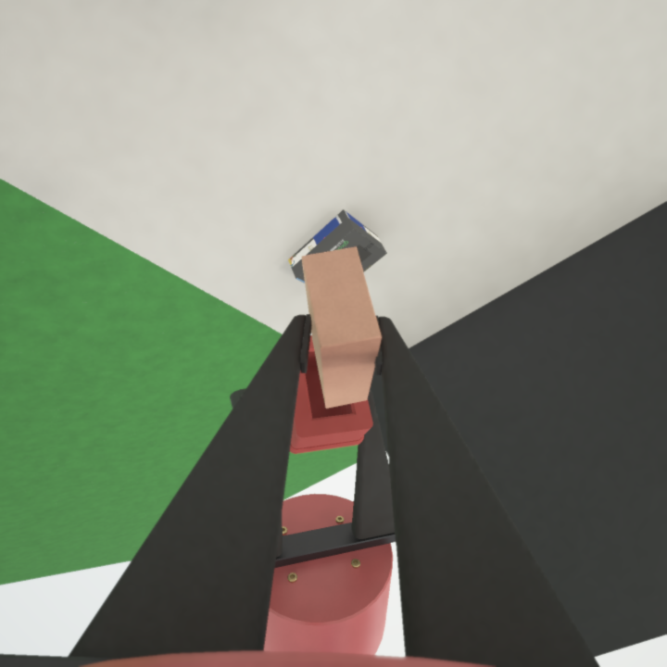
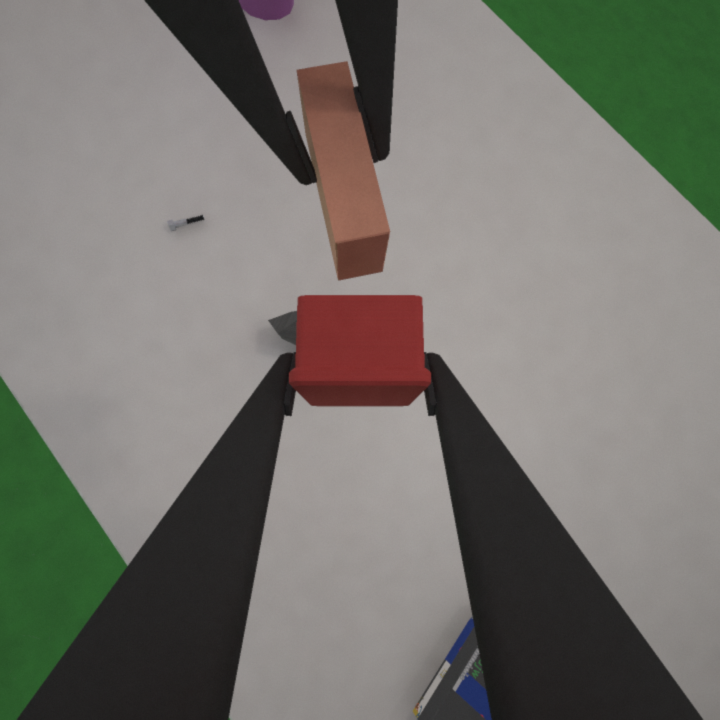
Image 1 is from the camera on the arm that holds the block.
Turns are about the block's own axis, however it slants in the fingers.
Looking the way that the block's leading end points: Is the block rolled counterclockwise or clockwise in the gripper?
Counterclockwise

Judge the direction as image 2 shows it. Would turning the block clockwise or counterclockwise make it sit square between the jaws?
Counterclockwise

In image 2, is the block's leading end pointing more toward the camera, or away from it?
Toward

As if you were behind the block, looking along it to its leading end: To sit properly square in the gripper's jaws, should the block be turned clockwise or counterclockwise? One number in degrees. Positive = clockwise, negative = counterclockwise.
13.2
